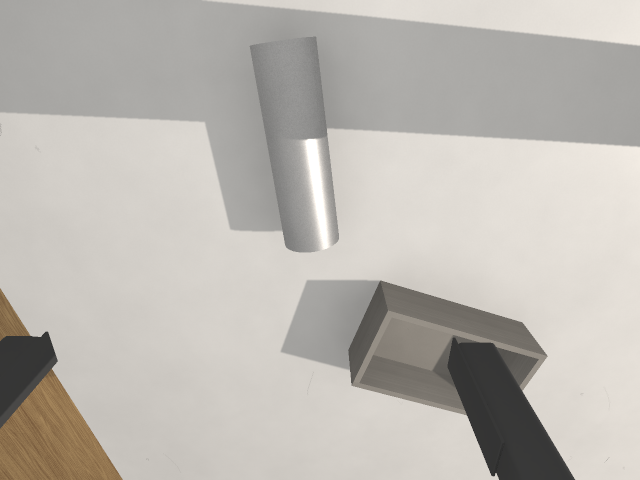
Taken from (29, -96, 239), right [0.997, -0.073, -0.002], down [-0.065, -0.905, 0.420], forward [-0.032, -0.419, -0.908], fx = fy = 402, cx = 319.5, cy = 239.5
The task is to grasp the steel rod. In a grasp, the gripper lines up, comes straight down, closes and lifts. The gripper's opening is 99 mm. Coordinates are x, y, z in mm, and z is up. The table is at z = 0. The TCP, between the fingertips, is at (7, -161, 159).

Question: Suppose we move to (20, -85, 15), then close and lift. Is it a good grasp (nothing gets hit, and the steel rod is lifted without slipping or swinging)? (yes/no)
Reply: no
